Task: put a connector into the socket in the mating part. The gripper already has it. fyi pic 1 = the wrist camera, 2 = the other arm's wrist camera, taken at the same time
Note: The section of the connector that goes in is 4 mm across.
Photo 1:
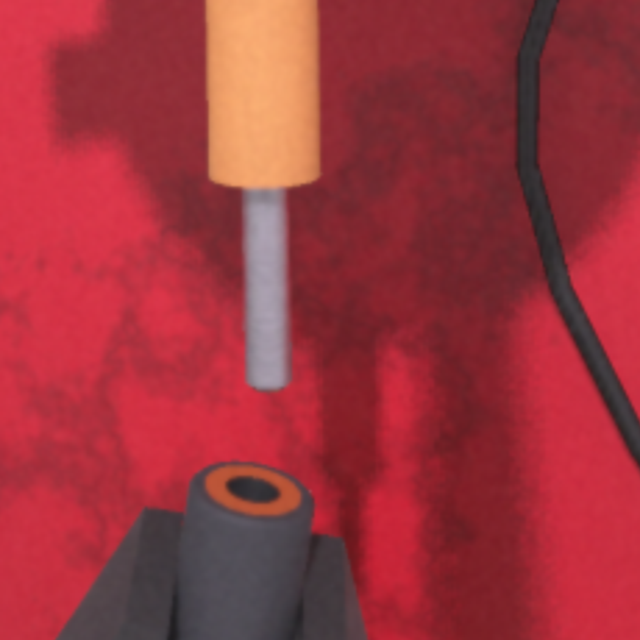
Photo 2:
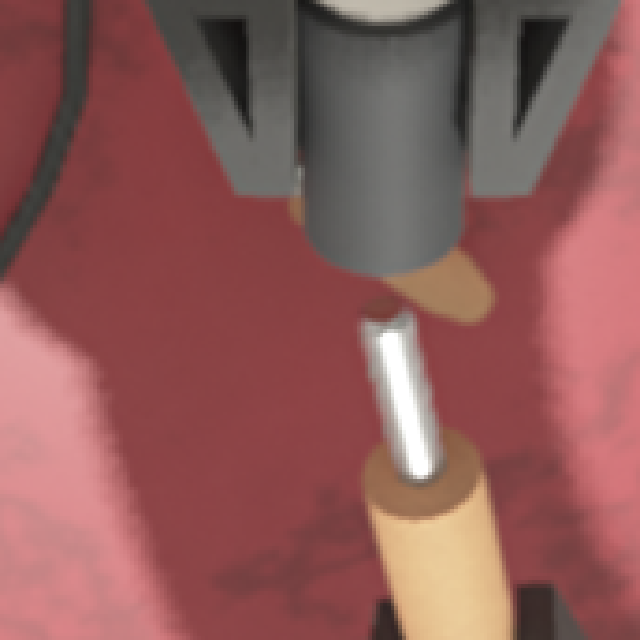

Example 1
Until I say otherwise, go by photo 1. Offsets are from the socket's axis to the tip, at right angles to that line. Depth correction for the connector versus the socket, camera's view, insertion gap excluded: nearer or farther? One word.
nearer
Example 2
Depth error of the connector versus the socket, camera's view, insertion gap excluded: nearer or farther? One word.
farther
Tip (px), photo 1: (268, 386)
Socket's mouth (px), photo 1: (252, 489)
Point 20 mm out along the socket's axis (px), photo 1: (289, 256)
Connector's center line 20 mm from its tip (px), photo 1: (264, 151)
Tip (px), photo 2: (382, 310)
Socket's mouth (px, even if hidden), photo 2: (383, 226)
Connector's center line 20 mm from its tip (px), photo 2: (425, 488)
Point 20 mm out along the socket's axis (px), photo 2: (383, 426)
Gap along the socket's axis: 8.6 mm
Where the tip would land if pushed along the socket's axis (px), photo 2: (382, 218)
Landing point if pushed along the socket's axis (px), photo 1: (253, 485)
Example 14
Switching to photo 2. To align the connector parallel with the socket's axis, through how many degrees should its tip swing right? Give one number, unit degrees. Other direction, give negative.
10
